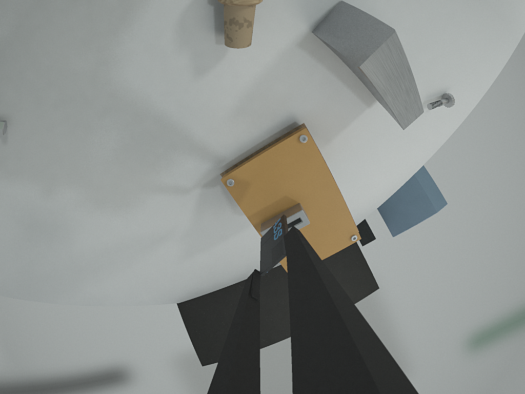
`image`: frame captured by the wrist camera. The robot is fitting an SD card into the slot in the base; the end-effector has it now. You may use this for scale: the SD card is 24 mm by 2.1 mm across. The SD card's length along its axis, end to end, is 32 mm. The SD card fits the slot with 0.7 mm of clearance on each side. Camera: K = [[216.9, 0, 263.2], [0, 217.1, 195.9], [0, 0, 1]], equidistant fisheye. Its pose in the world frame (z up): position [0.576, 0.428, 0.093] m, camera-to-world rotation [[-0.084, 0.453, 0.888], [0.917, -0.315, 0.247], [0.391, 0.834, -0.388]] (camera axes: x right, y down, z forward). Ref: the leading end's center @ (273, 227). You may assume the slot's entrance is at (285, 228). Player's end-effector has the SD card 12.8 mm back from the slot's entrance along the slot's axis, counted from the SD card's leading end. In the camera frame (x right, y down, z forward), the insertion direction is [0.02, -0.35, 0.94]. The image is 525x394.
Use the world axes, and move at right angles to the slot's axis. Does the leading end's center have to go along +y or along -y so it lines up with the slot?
+y
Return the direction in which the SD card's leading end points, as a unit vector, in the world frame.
[0.55, 0.38, -0.75]
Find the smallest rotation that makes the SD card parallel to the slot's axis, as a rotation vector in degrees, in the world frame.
[1, -9, -3]
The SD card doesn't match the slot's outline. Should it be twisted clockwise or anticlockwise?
clockwise
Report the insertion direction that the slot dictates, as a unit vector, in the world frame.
[0.67, 0.36, -0.65]
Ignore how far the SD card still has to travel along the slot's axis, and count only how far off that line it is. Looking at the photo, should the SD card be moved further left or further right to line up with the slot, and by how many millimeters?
Further right, 8 mm
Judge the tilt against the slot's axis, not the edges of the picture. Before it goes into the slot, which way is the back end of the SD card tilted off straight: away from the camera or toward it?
The back end is tilted 9° away from the camera.
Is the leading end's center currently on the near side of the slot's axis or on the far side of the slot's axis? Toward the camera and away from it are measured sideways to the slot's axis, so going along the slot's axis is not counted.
near side
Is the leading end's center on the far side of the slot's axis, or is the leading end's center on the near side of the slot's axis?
near side
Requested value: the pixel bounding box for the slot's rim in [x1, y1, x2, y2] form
[268, 218, 302, 238]
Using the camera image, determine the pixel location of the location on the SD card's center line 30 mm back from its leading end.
(274, 261)
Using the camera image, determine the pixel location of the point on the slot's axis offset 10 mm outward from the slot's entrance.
(286, 235)
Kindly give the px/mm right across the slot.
1.4
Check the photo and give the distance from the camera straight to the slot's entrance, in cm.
15.5 cm
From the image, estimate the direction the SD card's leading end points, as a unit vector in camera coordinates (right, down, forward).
[0.01, -0.49, 0.87]
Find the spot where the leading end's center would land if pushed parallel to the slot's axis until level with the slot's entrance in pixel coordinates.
(272, 218)
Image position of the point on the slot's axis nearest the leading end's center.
(286, 237)
